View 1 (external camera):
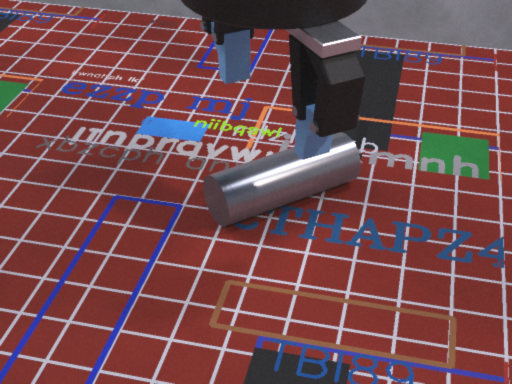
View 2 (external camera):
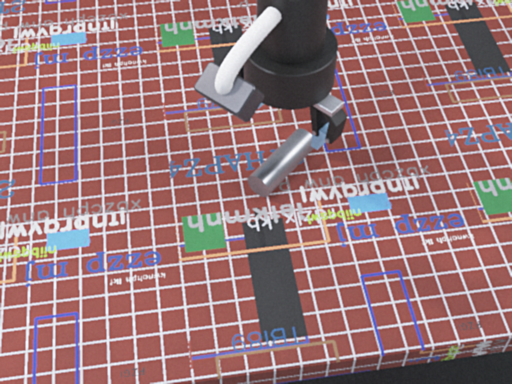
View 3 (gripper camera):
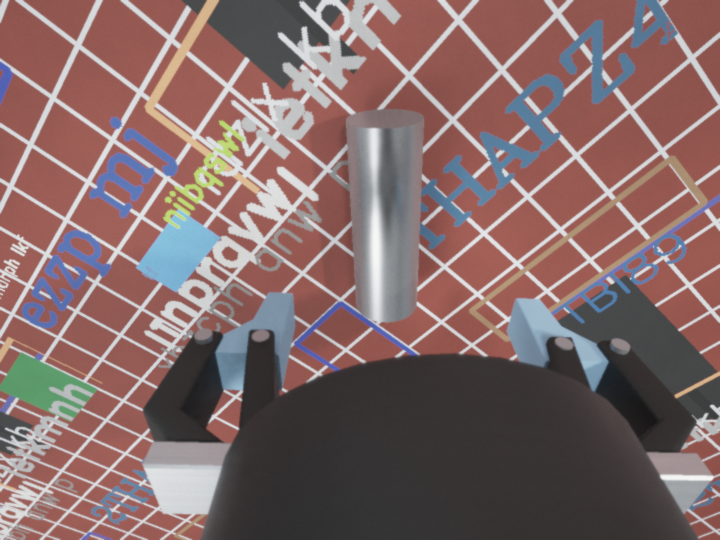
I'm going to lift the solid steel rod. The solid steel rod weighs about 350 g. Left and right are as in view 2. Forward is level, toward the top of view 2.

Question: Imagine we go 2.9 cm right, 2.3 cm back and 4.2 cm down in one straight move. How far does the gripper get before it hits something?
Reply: About 4.6 cm
